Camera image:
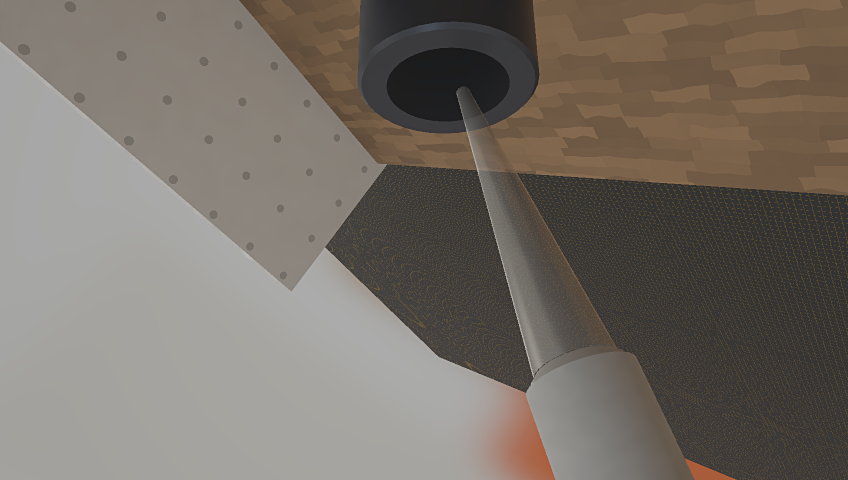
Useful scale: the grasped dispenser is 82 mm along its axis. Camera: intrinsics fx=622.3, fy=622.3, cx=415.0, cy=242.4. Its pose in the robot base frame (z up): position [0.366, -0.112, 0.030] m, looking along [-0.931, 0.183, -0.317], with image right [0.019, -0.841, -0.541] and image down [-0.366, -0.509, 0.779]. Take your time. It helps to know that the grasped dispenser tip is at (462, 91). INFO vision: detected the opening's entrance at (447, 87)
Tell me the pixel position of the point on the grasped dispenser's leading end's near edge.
(462, 86)

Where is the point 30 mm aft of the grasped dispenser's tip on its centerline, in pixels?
(586, 392)

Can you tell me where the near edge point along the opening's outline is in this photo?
(445, 47)

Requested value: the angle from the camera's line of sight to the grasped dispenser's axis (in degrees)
45 degrees

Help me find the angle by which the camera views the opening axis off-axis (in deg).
55 degrees

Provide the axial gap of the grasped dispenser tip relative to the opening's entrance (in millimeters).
0.8 mm

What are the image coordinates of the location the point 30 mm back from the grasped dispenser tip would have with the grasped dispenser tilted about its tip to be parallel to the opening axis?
(474, 426)

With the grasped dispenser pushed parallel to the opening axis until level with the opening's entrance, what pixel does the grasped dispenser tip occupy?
(462, 84)

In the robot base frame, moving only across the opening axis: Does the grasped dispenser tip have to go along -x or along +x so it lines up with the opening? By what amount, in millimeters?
-x, 0.6 mm

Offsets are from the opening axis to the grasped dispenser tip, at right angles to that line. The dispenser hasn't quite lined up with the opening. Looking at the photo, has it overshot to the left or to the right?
It has overshot to the right.

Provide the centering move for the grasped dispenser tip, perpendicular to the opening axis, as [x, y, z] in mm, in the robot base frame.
[-0.6, 1.1, 0.7]

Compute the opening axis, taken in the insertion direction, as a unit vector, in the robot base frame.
[0.00, 0.54, -0.84]

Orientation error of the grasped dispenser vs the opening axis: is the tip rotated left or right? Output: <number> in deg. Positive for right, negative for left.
-14

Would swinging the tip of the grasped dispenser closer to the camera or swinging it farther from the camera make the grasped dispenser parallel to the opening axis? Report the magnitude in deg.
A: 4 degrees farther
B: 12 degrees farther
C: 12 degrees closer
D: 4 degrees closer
C

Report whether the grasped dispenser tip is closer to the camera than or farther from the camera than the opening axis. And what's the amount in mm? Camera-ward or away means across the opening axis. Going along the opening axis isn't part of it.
Closer, 0.5 mm

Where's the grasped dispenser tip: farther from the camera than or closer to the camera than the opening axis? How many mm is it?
Closer, 0.5 mm
